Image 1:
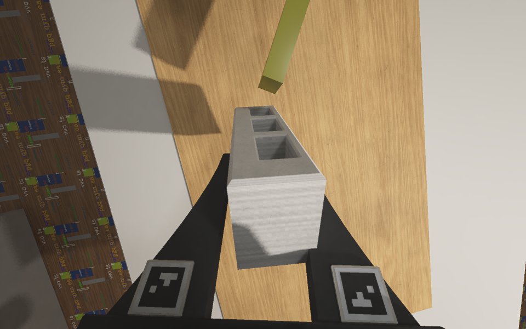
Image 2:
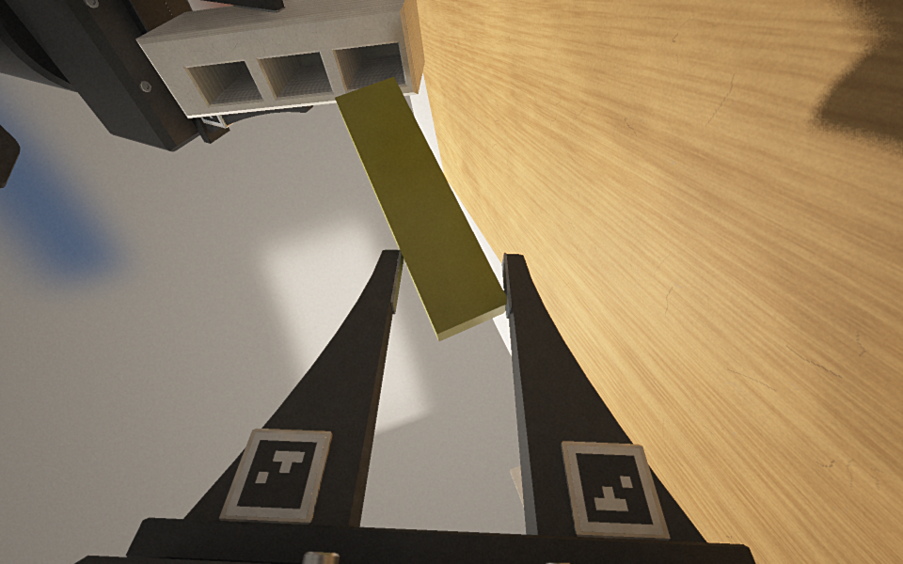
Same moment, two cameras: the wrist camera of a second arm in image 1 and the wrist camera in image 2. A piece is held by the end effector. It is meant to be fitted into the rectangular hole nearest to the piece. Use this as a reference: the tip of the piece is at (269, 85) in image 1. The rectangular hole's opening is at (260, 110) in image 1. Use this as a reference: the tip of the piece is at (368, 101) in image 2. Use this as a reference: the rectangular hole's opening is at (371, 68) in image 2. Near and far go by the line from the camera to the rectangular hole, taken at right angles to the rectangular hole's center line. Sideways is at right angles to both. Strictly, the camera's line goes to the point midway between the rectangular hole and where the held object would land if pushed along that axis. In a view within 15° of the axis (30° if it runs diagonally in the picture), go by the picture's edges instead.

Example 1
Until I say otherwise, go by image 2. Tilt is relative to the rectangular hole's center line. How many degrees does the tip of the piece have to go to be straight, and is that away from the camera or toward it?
3°, away from the camera

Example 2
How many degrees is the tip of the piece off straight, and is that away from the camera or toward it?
3°, toward the camera

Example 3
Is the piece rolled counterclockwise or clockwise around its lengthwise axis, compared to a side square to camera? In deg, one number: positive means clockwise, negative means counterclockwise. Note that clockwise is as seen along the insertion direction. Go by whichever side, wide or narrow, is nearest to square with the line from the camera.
8

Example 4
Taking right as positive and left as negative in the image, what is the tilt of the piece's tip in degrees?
-33°

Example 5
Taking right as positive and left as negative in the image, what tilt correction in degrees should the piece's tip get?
33°

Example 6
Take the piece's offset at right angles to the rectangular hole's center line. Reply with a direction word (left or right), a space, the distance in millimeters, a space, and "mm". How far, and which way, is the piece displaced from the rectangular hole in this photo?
right 3.9 mm

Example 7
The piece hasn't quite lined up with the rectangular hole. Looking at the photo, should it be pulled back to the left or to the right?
It should be pulled back to the left.

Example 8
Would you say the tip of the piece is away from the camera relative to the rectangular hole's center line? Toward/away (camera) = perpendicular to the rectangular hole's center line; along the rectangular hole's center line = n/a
yes

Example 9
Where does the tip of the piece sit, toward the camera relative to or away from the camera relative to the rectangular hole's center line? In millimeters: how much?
4.7 mm away
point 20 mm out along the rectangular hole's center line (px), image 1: (259, 79)
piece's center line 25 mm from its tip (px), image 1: (281, 48)
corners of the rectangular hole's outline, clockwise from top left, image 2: (334, 50), (397, 43), (405, 84), (346, 90)
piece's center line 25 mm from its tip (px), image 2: (391, 149)
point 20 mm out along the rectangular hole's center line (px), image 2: (361, 88)
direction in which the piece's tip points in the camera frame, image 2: [-0.40, -0.87, 0.29]
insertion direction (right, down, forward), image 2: [0.04, -0.77, 0.63]
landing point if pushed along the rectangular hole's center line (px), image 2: (375, 84)
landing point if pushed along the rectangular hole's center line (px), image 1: (269, 110)

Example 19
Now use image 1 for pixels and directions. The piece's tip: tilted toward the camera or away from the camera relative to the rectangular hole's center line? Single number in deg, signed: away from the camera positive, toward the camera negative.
-27
